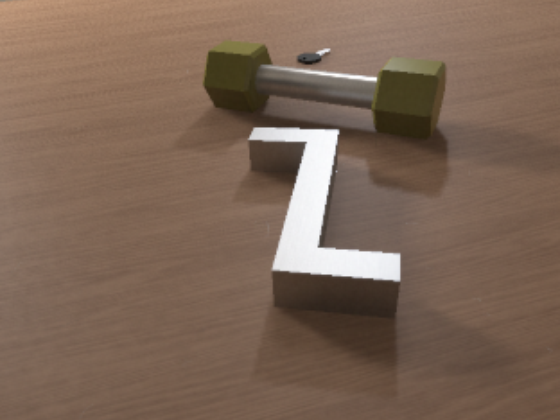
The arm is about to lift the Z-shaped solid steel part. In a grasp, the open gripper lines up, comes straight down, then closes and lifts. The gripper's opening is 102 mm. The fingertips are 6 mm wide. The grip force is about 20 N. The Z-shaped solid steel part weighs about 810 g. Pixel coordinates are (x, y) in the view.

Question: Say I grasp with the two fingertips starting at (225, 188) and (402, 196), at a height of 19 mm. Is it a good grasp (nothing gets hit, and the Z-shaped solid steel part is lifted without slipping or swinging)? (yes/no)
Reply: yes
